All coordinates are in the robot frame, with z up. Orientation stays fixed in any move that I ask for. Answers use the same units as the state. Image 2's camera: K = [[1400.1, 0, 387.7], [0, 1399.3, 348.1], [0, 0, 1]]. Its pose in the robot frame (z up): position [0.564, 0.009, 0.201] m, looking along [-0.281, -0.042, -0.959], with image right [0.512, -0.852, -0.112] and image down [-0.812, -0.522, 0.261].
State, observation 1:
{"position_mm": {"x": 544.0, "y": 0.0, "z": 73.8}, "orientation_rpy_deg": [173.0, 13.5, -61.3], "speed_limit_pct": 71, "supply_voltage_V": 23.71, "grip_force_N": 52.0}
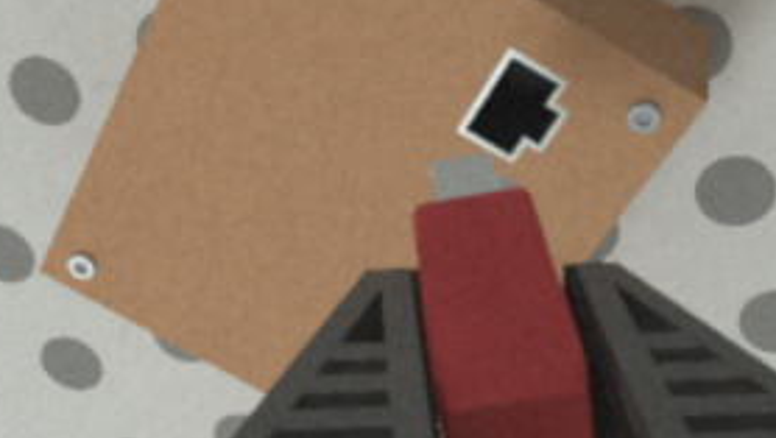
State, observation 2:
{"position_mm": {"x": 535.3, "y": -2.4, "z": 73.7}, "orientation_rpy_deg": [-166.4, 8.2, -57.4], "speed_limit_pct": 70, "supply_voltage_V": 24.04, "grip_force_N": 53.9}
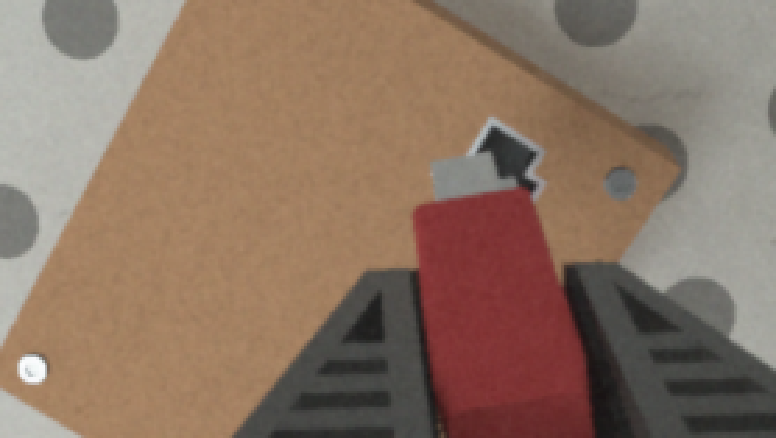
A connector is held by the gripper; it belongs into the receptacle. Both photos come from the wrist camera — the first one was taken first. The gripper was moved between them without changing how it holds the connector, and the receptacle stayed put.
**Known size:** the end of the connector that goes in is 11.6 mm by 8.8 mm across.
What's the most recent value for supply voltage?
24.04 V
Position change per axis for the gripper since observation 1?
{"x": -8.7, "y": -2.4, "z": -0.1}
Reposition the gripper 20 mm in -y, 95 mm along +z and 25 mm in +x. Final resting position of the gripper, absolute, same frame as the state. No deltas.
{"x": 560.3, "y": -22.4, "z": 168.7}
